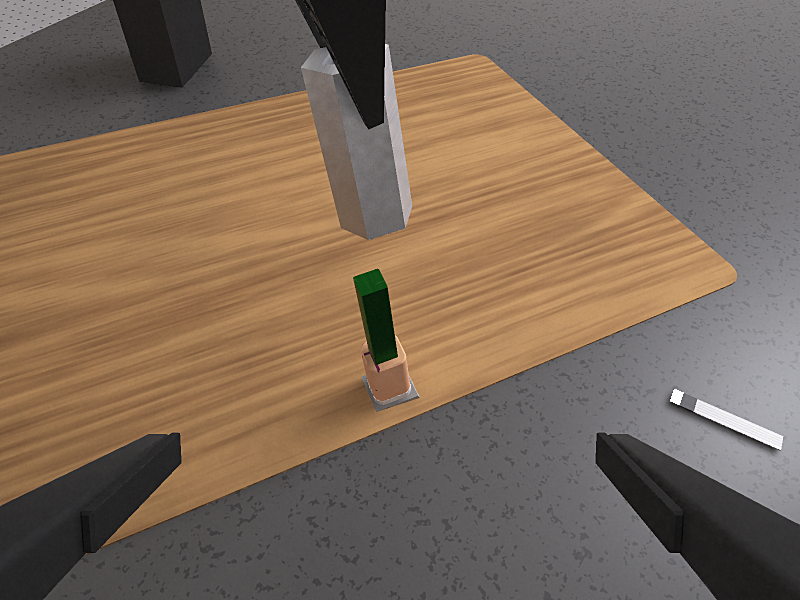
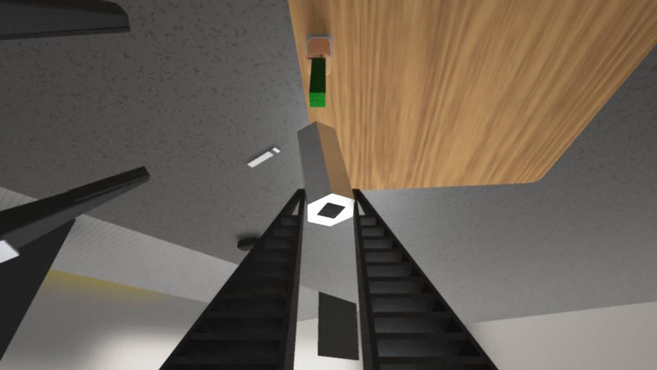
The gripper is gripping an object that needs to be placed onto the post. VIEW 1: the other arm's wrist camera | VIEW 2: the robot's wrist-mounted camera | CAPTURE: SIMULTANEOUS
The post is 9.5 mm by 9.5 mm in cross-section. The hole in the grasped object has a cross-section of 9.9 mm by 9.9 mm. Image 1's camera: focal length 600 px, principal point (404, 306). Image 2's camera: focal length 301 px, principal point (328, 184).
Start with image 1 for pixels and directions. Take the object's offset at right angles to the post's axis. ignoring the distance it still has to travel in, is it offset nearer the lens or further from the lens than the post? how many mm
further from the lens, 1.1 mm

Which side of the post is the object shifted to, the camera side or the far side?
The far side, 1.1 mm.

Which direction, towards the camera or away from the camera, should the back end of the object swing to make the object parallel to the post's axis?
Towards

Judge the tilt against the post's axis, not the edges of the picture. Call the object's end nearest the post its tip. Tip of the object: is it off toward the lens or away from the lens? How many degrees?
Toward the lens, 9°

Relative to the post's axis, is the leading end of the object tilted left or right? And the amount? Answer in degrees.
Right, 2 degrees

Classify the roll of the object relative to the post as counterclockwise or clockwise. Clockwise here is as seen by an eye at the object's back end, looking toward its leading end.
Clockwise

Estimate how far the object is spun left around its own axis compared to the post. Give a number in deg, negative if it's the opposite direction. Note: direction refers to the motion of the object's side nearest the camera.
32

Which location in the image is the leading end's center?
(377, 217)

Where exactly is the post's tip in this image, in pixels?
(370, 282)

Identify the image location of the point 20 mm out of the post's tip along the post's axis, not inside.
(362, 240)

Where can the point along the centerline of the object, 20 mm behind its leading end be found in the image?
(365, 159)

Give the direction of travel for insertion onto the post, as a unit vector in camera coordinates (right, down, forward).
[0.08, 0.62, 0.78]

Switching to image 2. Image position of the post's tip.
(317, 100)

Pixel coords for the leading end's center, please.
(316, 138)

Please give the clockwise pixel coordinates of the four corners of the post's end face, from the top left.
(308, 92), (325, 92), (325, 107), (309, 107)

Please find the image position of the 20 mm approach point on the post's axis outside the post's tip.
(316, 121)

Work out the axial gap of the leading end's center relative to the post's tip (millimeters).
27.3 mm

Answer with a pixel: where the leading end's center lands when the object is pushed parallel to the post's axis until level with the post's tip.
(317, 108)

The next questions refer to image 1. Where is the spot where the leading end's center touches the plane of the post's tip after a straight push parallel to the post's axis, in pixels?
(386, 277)
